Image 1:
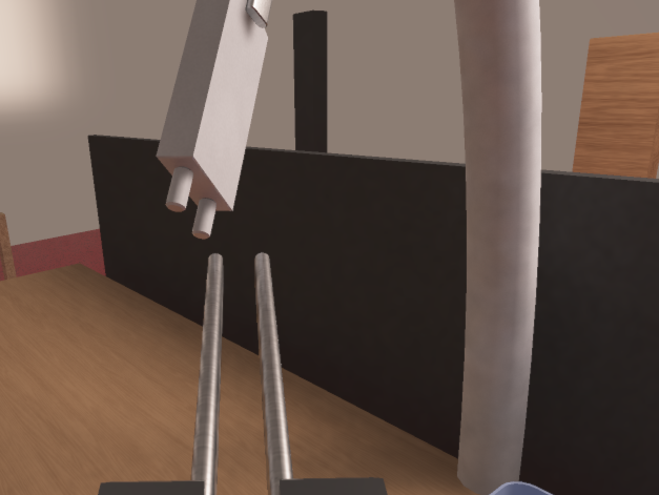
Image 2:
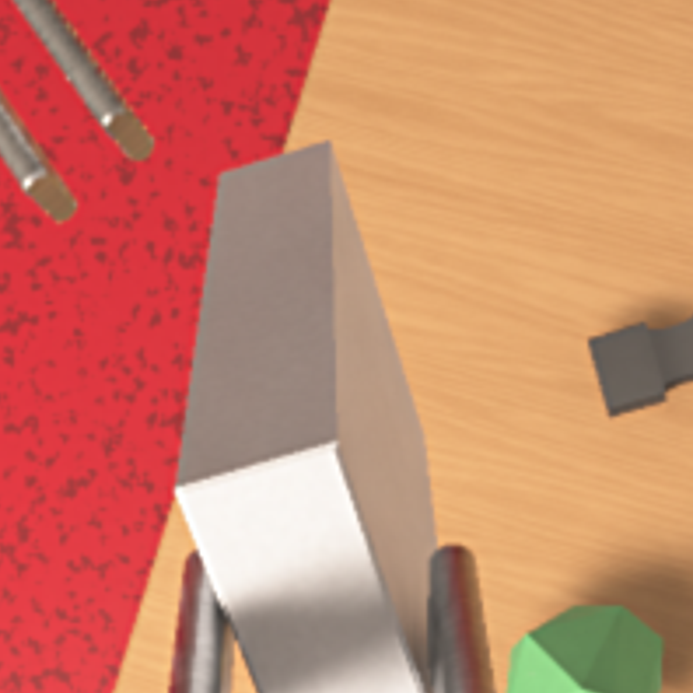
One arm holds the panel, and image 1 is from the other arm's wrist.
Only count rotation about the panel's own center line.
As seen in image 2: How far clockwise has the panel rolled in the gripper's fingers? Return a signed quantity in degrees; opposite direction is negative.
-17
